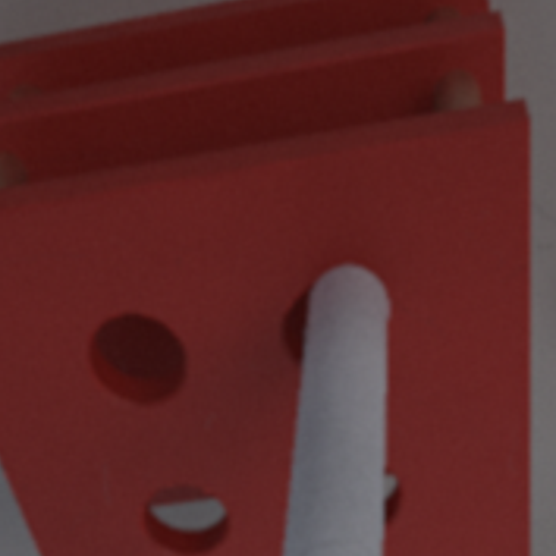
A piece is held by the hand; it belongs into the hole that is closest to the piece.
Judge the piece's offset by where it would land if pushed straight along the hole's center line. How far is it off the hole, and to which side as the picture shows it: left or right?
2 mm to the right
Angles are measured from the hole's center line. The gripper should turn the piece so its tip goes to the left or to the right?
So the tip goes to the left.
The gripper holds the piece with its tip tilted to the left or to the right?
The tip is tilted to the right.
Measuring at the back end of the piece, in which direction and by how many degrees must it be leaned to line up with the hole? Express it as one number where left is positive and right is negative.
-3.0°
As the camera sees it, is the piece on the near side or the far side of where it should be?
the near side
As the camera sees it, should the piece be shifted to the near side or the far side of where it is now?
the far side
